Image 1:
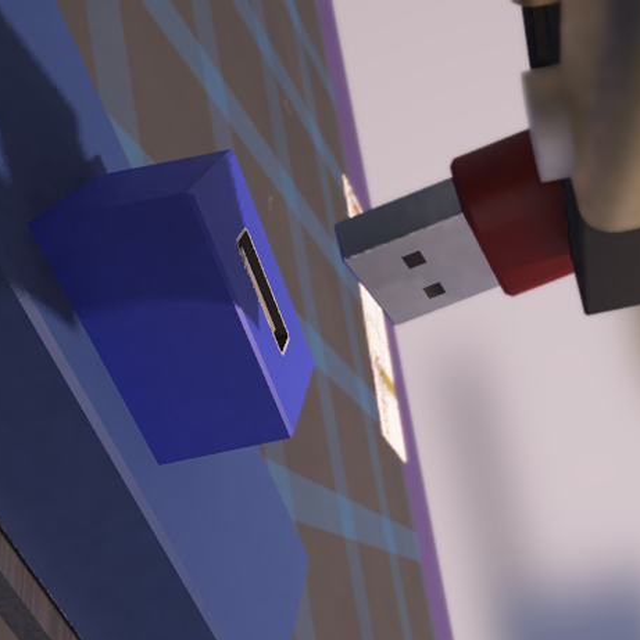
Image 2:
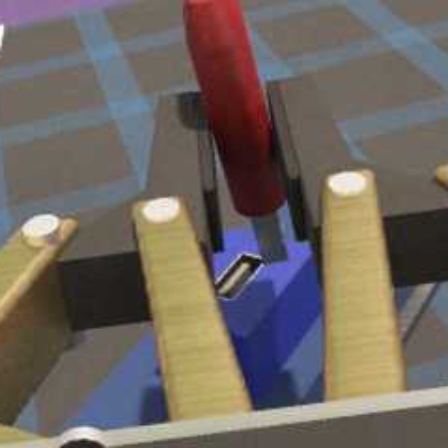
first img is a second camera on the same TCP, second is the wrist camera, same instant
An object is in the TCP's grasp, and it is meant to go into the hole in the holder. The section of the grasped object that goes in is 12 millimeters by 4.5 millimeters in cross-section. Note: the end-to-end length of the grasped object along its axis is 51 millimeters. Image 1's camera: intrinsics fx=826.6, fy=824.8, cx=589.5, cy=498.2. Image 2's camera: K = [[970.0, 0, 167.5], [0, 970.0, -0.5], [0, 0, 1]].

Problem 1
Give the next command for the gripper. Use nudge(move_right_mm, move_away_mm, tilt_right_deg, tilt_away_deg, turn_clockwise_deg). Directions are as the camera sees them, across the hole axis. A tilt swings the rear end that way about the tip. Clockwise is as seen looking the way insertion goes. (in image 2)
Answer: nudge(-7.0, 8.0, 5, 8, 35)
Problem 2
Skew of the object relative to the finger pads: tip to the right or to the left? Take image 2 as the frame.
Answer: Right
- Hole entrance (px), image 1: (264, 292)
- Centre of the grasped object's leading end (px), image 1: (365, 278)
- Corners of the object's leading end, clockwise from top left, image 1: (332, 222), (386, 293), (395, 327), (341, 261)
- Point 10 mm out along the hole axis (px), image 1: (354, 274)
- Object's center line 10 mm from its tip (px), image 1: (460, 241)
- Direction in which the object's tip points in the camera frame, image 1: [-0.94, 0.34, 0.07]
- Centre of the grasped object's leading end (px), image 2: (271, 238)
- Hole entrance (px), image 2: (237, 276)
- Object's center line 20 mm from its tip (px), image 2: (247, 149)
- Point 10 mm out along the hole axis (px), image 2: (230, 230)
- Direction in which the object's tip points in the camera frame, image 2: [0.25, 0.84, 0.48]
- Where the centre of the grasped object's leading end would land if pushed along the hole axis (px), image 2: (280, 299)
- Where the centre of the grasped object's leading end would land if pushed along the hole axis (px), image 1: (235, 304)
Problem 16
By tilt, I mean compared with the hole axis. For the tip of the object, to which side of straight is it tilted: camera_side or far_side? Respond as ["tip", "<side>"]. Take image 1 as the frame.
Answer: ["tip", "far_side"]
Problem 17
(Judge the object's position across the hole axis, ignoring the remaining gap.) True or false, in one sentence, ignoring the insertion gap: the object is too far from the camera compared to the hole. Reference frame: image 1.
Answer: False, it is not too far from the camera.
